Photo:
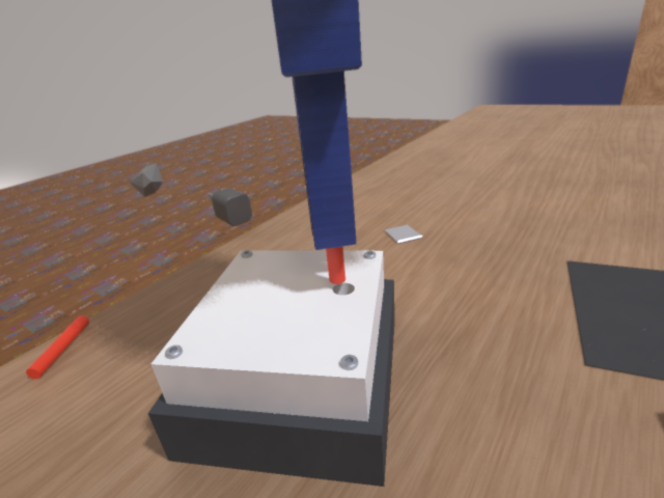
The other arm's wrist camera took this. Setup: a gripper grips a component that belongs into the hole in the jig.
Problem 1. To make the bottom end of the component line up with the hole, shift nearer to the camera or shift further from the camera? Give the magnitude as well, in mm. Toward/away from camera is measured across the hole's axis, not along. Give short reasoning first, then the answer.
Tip at [337, 279], hole at [343, 288]
Gap along the axis ≈ 3.0 mm
Pushed straight in, it lands at [338, 285]
Its miss has a component of 3.6 px further from the camera
Scale that way ≈ 1.34 px/mm
Offset = 3.6 / 1.34 = 2.7 mm
=> Nearer, 2.7 mm
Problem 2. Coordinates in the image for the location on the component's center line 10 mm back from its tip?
[335, 258]
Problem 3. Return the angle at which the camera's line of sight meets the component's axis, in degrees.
58°
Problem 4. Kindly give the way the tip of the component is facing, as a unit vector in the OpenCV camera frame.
[0.09, 0.88, 0.46]
